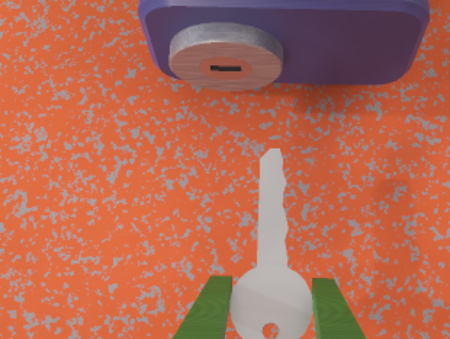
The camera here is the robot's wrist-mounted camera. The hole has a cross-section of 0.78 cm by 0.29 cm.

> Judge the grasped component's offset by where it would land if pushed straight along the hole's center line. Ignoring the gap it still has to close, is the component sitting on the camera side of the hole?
No

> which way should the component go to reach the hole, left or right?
left

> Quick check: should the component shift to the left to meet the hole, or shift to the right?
It should shift to the left.
